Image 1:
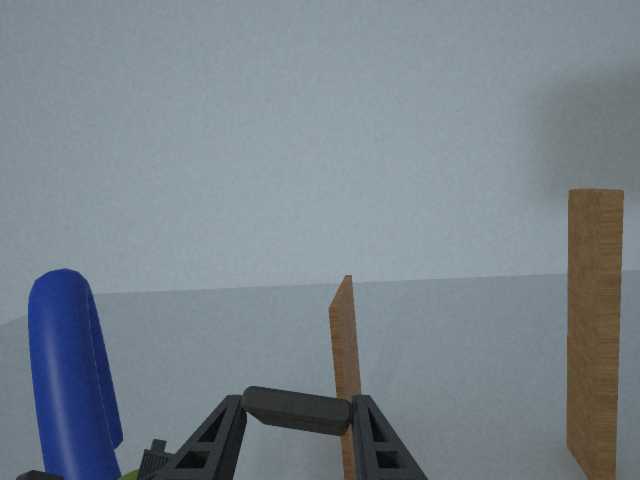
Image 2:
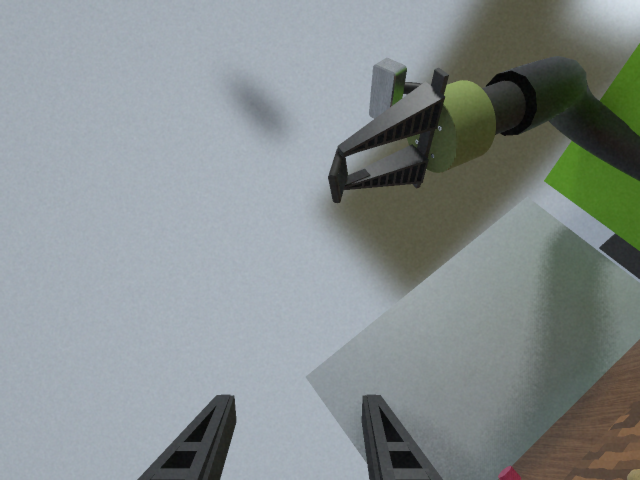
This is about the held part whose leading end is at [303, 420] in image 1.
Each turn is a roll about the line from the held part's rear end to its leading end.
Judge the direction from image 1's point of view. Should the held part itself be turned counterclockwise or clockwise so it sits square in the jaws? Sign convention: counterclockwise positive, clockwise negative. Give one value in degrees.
+8.2
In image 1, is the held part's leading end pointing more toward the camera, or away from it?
Away
